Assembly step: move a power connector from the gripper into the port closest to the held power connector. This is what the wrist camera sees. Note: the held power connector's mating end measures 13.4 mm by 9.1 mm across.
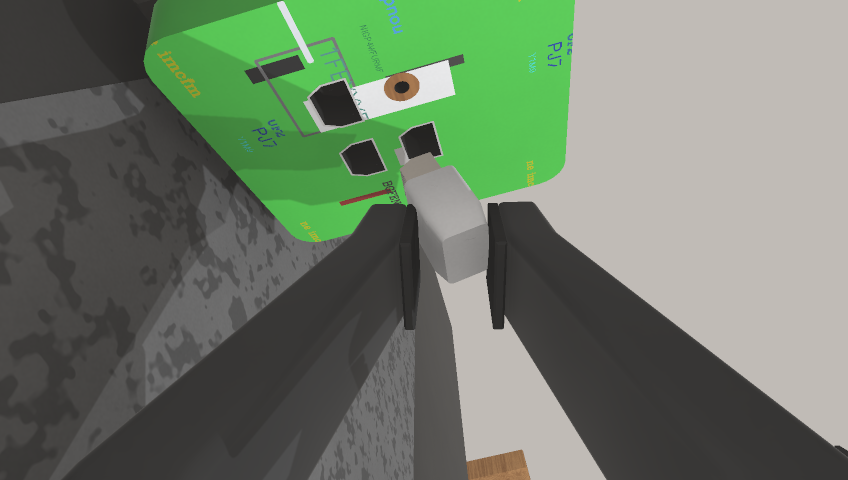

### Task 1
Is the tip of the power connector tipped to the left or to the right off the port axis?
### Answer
left
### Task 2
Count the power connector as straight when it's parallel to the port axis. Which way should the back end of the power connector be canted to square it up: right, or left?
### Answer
It should be canted left.
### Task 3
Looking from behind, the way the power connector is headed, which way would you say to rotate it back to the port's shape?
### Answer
Counterclockwise.
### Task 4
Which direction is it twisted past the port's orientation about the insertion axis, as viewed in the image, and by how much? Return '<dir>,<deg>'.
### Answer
clockwise,8
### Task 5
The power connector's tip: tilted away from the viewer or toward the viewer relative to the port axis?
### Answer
away
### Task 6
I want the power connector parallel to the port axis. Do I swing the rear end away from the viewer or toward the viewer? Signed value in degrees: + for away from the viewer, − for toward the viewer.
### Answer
+12
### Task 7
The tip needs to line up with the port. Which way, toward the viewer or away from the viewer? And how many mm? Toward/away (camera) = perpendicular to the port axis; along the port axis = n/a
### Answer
toward, 2.3 mm
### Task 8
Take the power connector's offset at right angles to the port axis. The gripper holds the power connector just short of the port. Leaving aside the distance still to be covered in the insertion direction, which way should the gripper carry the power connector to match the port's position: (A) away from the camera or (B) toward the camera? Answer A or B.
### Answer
B
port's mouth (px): (420, 143)
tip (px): (417, 176)
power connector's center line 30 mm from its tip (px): (463, 249)
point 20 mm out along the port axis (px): (433, 201)
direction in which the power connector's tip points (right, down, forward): [-0.38, -0.65, 0.65]
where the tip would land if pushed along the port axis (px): (412, 151)
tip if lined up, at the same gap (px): (426, 169)
